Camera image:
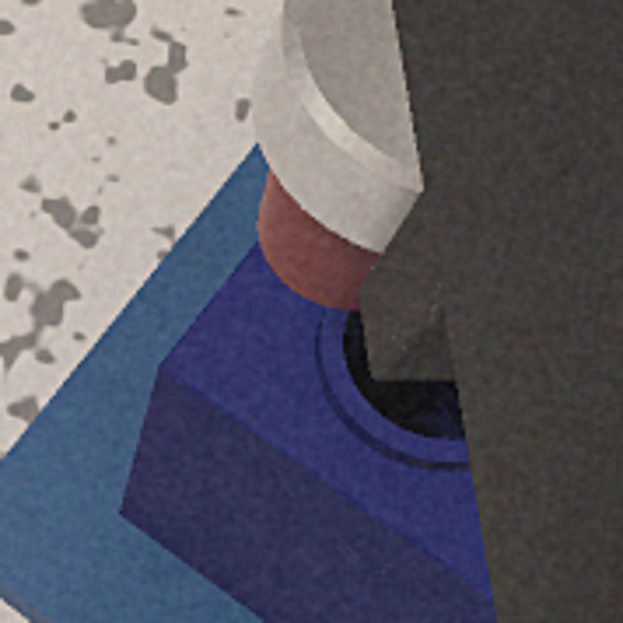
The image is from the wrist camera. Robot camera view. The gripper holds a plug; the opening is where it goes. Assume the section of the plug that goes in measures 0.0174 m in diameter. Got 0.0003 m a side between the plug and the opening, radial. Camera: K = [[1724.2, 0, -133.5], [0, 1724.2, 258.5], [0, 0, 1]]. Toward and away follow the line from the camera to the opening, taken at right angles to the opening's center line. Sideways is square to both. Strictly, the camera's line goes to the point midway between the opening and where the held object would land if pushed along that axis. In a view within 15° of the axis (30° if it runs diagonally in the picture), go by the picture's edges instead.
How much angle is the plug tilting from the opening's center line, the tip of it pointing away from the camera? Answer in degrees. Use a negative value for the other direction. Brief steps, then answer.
If it were straight, the plug would be seen about 27° from end-on
It's seen about 31° from end-on
Its top leans 31 - 27 = 4° further from the camera, so its tip points nearer to the camera
Final answer: -4
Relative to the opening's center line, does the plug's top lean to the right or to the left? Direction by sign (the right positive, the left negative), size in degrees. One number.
3
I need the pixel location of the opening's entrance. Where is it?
(439, 349)
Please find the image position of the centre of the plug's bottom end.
(340, 233)
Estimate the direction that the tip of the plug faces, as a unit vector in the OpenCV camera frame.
[-0.03, 0.43, 0.90]
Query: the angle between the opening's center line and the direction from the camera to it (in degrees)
25°
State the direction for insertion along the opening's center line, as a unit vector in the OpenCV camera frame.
[0.06, 0.40, 0.91]
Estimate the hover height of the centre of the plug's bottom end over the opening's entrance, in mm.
21.7 mm
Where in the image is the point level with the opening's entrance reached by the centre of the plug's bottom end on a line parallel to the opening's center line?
(297, 328)
